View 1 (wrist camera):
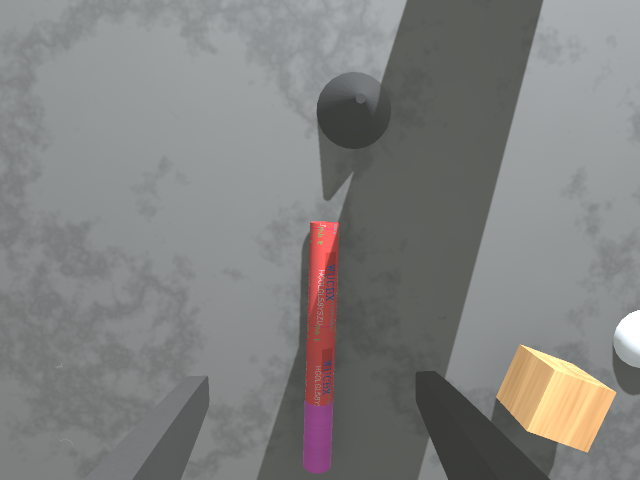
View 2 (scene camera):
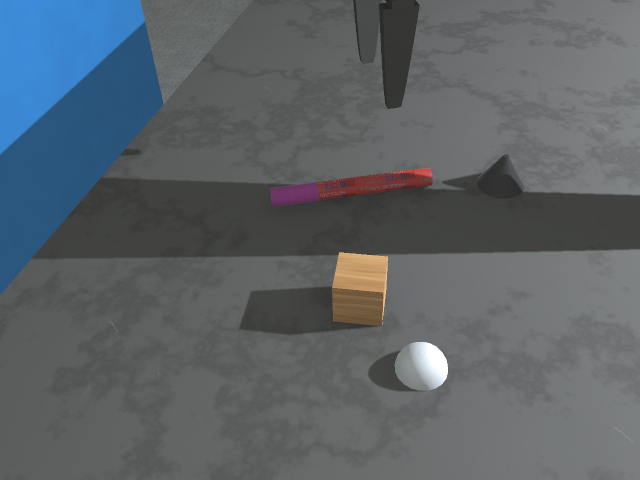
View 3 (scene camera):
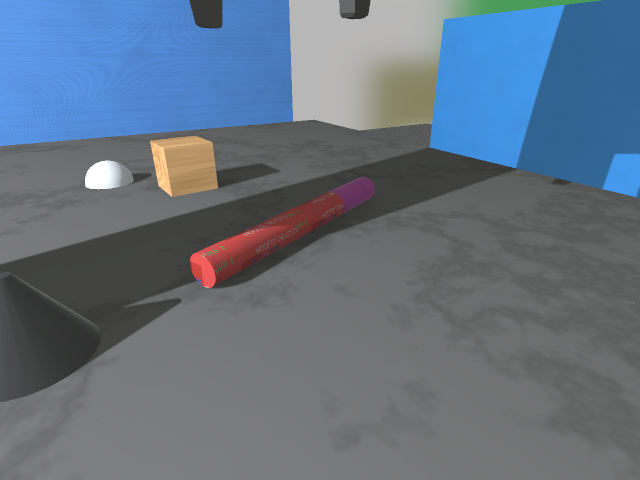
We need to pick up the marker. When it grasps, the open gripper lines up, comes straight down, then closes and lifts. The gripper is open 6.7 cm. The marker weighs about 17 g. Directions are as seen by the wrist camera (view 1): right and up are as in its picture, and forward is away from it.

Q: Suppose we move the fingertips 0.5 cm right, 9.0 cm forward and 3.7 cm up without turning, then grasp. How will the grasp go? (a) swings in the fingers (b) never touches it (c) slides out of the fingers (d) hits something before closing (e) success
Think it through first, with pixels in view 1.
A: Open fingertips: [263, 260] and [386, 258]
Their height above the table: 0.8 cm
Way in: clear.
The fingers overlap it by 0.8 cm from their tips.
Width at the pads: 1.5 cm
Once gripped, the pads press on it head-on.
Weight: about 17 g
Center of mass: [320, 348], 5.0 cm horizontally from the middle of where it's gripped
The pads can hold that.
Answer: e
